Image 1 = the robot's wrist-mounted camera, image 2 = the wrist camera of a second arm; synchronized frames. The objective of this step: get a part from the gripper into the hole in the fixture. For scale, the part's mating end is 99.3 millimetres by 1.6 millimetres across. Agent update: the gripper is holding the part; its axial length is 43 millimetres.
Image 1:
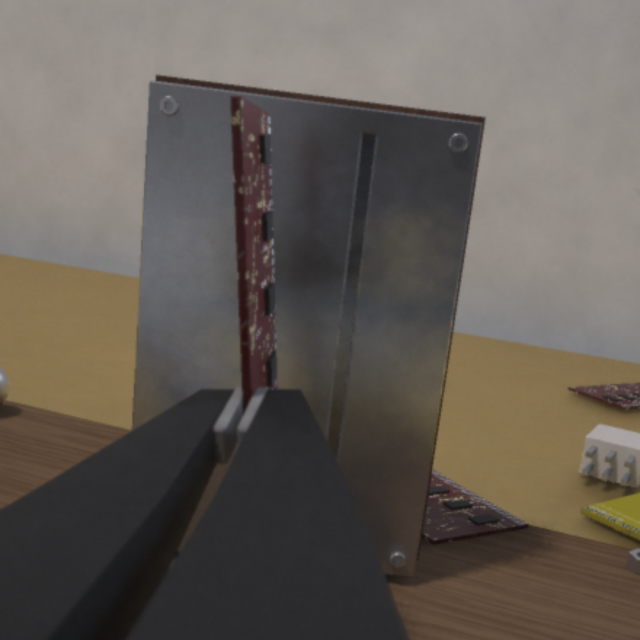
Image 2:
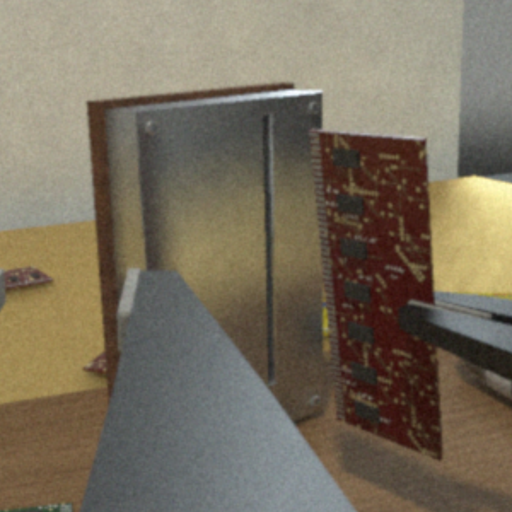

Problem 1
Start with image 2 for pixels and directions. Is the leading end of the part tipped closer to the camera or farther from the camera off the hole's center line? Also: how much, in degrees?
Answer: 0°
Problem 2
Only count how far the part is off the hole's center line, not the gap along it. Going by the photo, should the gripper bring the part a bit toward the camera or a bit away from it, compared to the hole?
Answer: A bit away from the camera, 14.5 mm.
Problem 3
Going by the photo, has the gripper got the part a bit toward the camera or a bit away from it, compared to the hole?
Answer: A bit toward the camera, 14.5 mm.
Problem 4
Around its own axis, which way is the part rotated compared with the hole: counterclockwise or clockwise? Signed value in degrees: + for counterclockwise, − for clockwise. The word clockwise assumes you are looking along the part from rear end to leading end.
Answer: 7
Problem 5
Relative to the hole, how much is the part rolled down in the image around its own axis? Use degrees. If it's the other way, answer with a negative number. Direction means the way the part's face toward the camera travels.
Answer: 7
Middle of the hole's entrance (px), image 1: (346, 330)
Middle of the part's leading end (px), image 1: (273, 354)
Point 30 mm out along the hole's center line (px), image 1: (343, 353)
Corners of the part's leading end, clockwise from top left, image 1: (262, 127), (270, 127), (282, 552), (275, 553)
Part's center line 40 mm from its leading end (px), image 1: (249, 402)
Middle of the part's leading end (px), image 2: (325, 282)
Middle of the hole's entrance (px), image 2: (270, 254)
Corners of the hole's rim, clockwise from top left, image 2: (263, 118), (270, 117), (275, 378), (269, 381)
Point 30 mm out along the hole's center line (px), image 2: (329, 268)
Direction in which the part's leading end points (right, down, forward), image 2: [-0.61, -0.19, 0.77]
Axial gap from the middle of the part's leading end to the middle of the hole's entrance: 42.8 mm
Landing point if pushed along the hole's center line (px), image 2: (238, 260)
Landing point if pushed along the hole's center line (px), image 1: (289, 321)
